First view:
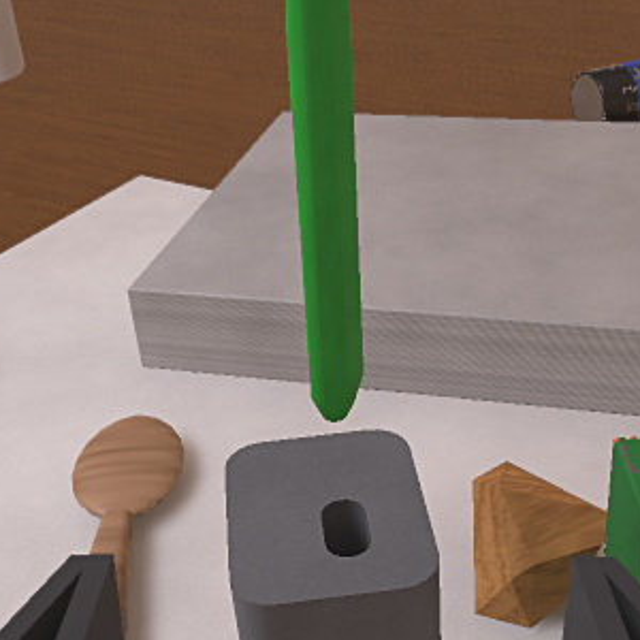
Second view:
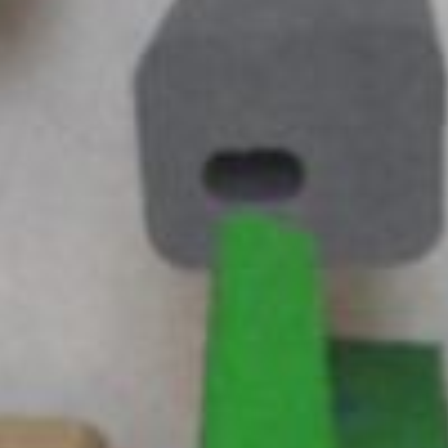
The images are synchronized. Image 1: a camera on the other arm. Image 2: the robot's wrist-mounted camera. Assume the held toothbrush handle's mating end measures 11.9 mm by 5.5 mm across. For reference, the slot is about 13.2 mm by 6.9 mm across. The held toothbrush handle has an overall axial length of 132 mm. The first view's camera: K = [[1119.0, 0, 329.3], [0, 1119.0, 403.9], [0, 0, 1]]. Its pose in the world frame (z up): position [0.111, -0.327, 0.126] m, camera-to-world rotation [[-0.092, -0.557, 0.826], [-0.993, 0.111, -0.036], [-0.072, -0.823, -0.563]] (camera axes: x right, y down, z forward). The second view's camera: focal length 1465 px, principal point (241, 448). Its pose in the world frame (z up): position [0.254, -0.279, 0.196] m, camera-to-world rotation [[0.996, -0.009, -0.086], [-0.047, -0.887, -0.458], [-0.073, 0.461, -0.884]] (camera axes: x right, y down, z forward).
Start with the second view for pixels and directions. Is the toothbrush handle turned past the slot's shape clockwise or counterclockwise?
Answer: clockwise
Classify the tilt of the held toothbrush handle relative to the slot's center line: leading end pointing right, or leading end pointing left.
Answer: left
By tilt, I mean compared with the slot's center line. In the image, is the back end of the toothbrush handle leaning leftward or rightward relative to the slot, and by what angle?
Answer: Rightward, 4°
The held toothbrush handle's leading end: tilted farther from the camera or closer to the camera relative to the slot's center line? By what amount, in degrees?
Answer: 1° closer
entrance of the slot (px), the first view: (345, 527)
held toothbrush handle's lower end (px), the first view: (338, 409)
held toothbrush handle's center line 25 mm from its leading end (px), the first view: (330, 245)
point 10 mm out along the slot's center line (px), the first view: (341, 474)
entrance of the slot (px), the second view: (253, 175)
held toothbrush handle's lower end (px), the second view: (265, 231)
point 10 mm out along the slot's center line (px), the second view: (247, 200)
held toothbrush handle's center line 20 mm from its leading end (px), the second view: (265, 300)
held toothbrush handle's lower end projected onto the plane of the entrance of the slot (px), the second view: (274, 179)
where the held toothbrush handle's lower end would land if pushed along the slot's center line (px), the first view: (347, 515)
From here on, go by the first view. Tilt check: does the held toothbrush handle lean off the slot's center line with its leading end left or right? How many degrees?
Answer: 1° left
